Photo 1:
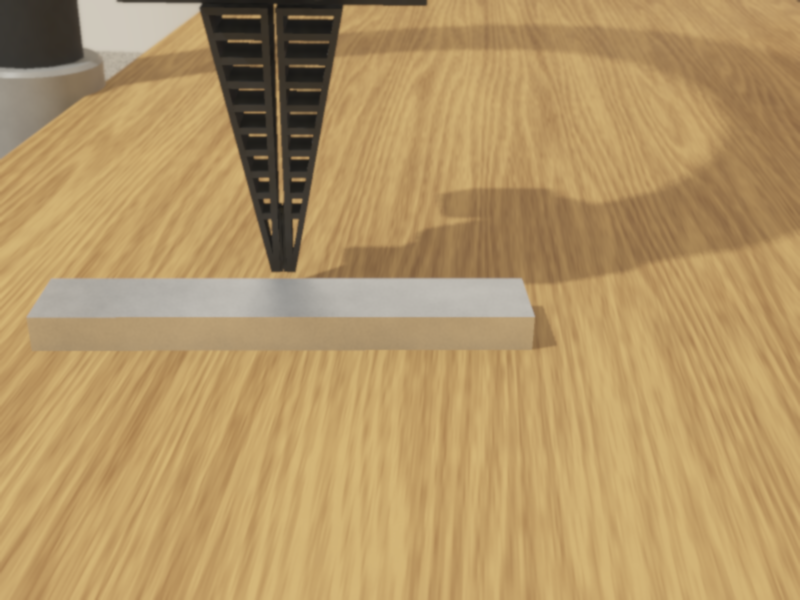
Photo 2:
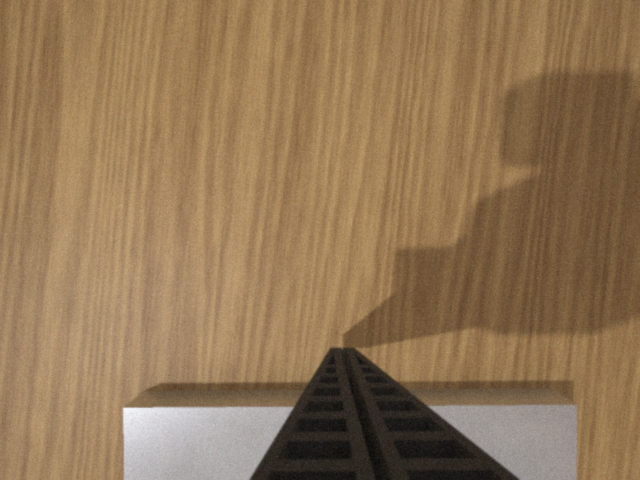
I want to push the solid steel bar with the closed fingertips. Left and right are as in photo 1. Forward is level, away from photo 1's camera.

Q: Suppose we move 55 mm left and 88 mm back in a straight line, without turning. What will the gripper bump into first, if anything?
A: The solid steel bar
